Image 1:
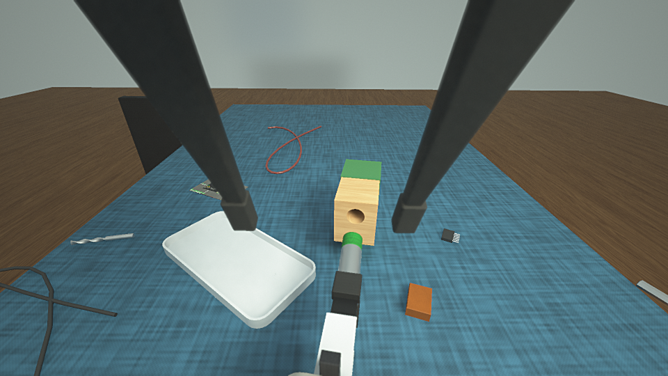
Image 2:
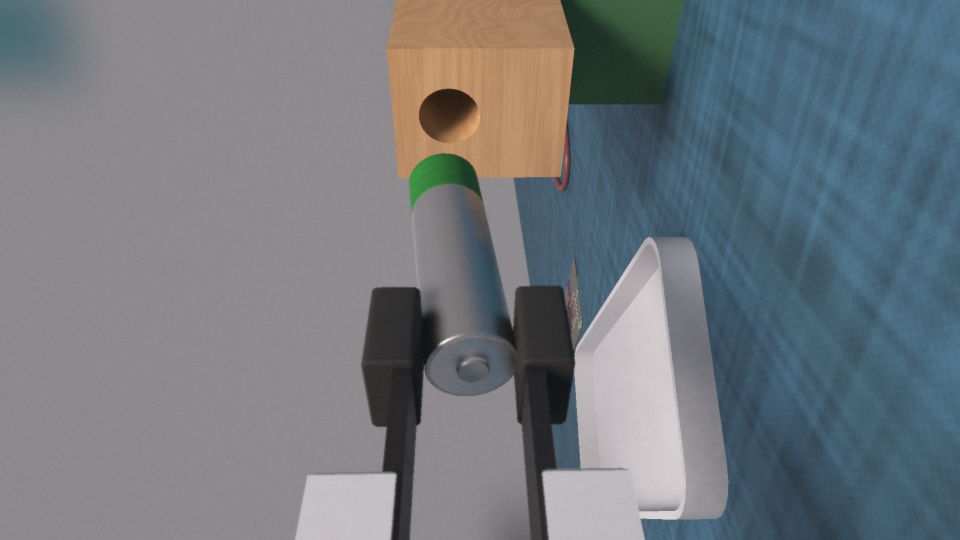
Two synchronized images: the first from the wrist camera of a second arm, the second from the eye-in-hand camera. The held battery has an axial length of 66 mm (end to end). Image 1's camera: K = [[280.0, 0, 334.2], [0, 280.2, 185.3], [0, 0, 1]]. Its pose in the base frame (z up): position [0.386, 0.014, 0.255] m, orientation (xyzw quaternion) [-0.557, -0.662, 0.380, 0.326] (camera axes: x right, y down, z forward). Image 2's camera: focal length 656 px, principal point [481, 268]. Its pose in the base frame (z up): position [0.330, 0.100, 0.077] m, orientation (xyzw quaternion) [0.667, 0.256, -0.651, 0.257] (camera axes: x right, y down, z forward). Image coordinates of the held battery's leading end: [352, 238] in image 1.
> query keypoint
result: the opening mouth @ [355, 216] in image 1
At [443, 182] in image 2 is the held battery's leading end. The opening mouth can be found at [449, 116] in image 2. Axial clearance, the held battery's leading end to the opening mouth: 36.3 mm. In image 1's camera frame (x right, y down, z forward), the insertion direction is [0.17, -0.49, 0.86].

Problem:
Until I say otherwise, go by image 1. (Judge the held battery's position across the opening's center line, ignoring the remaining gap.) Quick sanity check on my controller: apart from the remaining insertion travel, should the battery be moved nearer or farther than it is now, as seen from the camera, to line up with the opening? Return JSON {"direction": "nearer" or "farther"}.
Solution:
{"direction": "farther"}
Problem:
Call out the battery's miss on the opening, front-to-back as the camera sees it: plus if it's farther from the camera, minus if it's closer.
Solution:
-1.1 mm
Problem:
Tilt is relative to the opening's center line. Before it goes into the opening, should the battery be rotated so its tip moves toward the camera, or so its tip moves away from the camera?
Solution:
It should be rotated so its tip moves away from the camera.
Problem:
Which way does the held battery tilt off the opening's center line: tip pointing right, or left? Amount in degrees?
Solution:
2.6° left
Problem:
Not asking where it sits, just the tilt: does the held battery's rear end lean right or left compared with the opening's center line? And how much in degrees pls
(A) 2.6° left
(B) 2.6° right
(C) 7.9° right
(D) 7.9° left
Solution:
B
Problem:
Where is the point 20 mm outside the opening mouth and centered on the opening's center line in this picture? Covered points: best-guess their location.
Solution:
[353, 228]
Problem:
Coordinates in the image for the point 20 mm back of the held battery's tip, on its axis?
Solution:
[350, 255]
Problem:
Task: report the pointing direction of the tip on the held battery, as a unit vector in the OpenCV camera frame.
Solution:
[0.13, -0.58, 0.80]
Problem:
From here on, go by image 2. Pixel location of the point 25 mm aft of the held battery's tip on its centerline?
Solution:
[452, 239]
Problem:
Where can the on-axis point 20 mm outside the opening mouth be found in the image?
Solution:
[448, 152]
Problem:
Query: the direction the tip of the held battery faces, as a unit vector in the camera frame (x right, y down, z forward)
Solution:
[-0.13, -0.64, 0.75]
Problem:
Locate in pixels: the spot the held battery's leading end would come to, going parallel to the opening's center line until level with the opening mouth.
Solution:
[445, 113]
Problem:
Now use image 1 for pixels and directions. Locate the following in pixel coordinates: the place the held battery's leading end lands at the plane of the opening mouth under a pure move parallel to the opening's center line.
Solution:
[356, 215]
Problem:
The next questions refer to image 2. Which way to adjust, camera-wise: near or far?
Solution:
Far.
